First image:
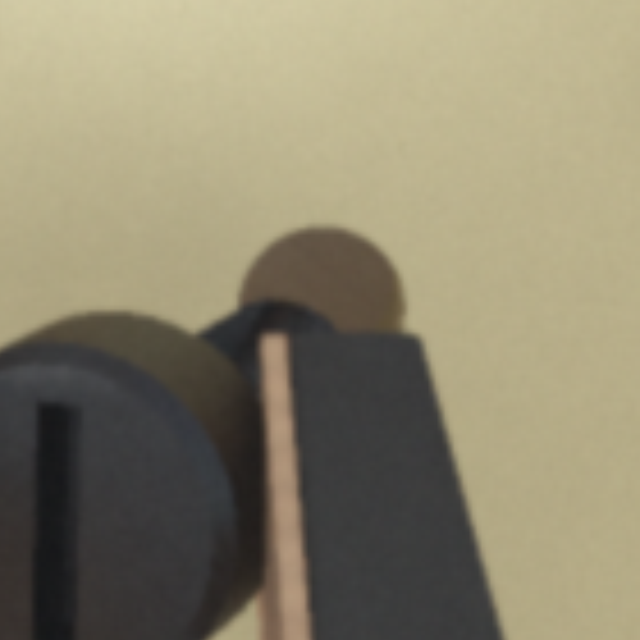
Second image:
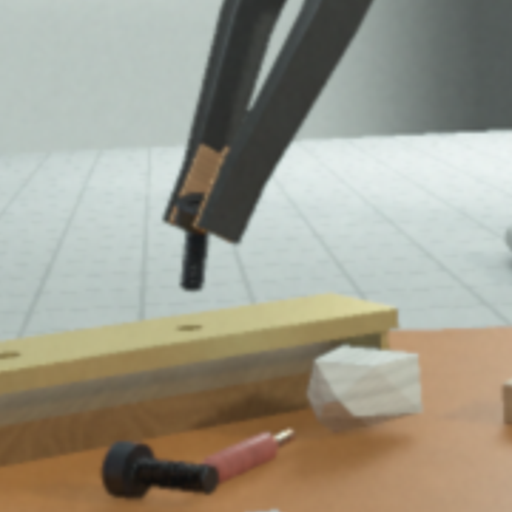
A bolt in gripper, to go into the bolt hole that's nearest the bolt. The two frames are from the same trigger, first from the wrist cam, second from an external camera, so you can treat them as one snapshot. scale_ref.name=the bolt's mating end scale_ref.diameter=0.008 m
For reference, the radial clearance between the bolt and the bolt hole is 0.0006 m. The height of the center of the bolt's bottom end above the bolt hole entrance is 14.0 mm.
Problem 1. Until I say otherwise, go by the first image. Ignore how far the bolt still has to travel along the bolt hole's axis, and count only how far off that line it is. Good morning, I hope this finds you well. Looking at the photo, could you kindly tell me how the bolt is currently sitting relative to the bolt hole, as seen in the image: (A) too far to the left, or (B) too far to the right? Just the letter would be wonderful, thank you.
A

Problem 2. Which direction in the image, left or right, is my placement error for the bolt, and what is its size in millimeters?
Left, 3 mm

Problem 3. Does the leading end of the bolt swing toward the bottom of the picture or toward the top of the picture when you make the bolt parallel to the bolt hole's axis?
Up

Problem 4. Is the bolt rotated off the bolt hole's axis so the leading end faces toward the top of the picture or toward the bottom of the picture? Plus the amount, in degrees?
2 deg down

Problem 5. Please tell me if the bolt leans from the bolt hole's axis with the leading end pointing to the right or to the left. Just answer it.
Right

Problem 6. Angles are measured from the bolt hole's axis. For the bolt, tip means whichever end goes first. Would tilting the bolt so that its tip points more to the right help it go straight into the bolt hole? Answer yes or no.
no
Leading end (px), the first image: (282, 372)
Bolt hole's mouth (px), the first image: (321, 308)
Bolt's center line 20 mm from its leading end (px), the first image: (145, 466)
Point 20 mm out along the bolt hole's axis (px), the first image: (353, 404)
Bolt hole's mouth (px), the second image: (189, 327)
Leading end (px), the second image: (191, 286)
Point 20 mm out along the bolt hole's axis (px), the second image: (186, 267)
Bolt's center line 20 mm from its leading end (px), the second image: (197, 231)
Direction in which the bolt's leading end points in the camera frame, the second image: [-0.15, 0.89, 0.43]
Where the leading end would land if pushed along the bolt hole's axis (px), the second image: (193, 329)
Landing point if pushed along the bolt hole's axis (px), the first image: (266, 308)
